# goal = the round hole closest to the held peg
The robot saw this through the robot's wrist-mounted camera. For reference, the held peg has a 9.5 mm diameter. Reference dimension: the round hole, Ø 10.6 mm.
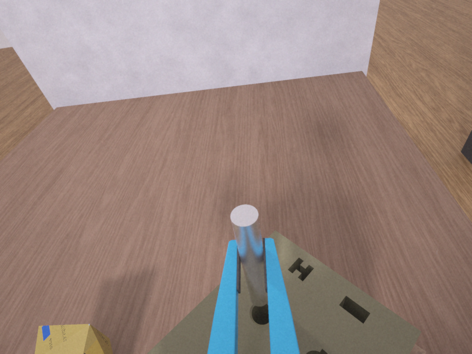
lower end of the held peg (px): (259, 296)
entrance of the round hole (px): (261, 312)
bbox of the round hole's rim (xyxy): [251, 302, 272, 324]
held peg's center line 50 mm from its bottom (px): (248, 236)
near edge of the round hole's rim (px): (264, 323)
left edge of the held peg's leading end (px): (249, 298)
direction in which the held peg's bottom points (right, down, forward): [0.14, 0.73, 0.67]
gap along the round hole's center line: 9.6 mm
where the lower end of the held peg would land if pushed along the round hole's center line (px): (261, 304)

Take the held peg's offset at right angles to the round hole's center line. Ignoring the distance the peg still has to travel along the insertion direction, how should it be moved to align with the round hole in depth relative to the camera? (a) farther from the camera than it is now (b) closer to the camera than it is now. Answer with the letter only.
b

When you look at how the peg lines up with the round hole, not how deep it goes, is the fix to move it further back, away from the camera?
No

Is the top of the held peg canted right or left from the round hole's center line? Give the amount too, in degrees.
0 degrees
